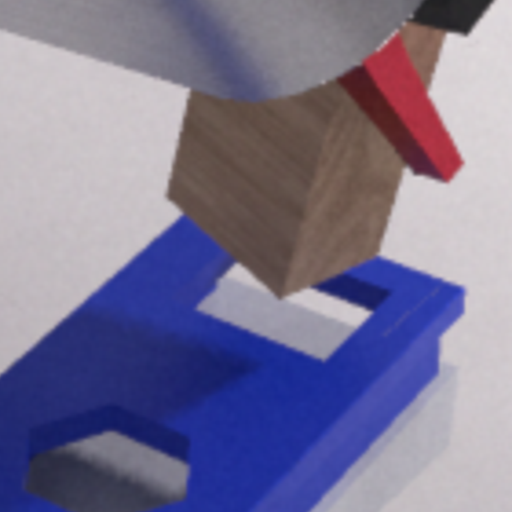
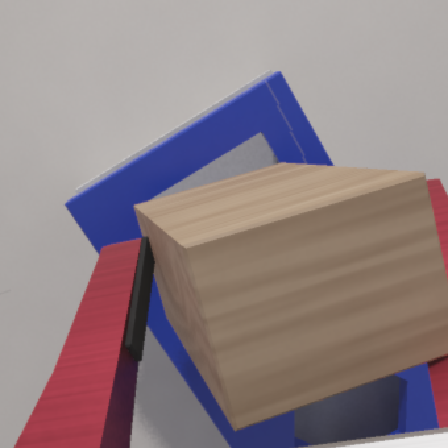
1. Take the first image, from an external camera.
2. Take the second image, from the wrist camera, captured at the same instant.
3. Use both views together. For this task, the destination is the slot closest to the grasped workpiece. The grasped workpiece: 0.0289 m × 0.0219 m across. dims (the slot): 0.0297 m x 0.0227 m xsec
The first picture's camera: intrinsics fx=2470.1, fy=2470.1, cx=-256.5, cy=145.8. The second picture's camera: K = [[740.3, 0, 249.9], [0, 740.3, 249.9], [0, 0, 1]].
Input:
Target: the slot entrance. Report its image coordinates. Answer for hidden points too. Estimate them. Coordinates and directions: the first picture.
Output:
(280, 295)
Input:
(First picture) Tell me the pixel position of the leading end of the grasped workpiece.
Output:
(270, 227)
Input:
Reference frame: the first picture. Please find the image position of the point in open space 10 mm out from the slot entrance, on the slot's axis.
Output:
(282, 247)
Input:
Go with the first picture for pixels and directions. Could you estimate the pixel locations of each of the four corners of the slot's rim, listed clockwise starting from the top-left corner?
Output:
(169, 298), (240, 234), (392, 291), (324, 360)
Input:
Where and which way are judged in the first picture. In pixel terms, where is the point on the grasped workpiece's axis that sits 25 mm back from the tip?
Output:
(300, 112)
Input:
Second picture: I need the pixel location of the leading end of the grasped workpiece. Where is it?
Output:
(224, 239)
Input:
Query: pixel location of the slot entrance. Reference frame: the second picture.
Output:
(228, 216)
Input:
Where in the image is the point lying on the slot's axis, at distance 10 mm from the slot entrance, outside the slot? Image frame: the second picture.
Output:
(231, 226)
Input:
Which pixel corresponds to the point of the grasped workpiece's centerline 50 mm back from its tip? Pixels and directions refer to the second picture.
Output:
(306, 287)
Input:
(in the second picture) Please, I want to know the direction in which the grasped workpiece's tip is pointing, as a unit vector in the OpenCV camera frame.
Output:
[-0.24, -0.13, 0.96]
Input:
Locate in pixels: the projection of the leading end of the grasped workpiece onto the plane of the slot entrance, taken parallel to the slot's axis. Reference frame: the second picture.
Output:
(220, 224)
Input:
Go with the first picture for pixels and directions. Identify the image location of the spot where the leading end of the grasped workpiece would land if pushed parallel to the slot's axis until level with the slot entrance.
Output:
(267, 292)
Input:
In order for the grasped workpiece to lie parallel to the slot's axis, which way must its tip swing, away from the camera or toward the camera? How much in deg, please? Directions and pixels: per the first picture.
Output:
Toward, 4.9°
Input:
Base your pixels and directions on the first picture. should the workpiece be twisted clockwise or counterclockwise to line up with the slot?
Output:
counterclockwise
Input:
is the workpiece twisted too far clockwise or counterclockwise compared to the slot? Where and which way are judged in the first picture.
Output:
clockwise
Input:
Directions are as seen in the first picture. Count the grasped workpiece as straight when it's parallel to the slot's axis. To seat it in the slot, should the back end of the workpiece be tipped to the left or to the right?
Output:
left
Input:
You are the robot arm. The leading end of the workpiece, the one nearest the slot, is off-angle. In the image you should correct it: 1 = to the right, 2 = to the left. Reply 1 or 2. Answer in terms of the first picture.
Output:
1
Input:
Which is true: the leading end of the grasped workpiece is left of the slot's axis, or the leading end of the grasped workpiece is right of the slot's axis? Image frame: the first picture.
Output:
Left
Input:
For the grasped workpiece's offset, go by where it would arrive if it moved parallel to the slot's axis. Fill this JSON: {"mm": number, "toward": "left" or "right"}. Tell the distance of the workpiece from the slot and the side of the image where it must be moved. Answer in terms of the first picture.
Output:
{"mm": 2.2, "toward": "right"}
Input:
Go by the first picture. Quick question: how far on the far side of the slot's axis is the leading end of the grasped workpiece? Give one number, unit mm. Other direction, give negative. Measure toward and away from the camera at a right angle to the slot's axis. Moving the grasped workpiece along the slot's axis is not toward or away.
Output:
0.5
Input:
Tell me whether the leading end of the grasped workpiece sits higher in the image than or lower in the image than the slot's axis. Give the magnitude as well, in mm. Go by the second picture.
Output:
Lower, 1.7 mm
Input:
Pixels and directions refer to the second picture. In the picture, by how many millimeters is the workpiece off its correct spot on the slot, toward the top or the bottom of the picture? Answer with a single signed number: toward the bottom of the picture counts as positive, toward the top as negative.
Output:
+1.7 mm
